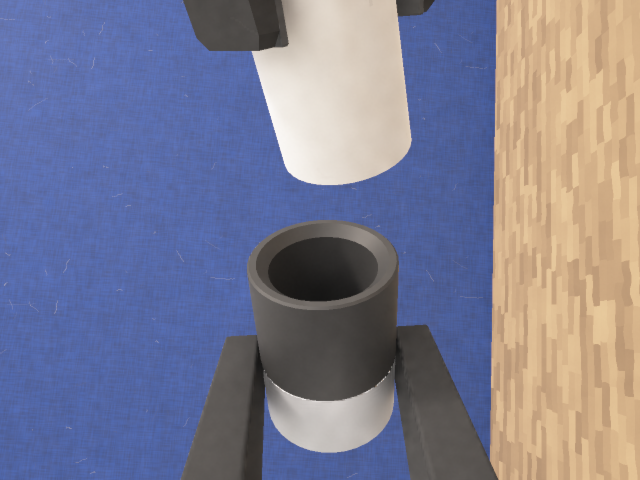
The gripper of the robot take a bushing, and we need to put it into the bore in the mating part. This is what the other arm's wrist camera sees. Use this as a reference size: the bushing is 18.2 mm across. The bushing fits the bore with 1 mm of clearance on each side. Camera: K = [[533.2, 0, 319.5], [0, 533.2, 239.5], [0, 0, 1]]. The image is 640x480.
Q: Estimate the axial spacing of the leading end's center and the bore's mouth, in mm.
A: 25.2 mm
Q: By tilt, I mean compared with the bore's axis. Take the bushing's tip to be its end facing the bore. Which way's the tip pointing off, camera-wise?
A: Away from the camera.
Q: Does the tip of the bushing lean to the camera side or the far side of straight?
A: It leans to the far side, by 6°.
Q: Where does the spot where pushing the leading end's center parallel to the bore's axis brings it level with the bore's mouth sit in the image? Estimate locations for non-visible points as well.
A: [350, 286]
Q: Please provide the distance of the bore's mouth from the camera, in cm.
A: 9.7 cm
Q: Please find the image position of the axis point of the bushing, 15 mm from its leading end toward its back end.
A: [325, 43]
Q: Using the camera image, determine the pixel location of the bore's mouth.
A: [322, 258]
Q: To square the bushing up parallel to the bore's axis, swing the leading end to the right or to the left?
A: Left
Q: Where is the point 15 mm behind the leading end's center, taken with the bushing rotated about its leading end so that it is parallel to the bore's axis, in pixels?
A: [343, 37]
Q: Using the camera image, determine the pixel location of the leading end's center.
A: [346, 147]
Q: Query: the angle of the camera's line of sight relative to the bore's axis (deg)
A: 55 deg
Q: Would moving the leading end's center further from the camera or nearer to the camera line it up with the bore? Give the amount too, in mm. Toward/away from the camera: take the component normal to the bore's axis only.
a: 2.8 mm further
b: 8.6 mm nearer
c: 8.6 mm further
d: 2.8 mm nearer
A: c
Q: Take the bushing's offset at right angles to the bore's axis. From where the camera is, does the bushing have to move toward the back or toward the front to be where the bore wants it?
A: back
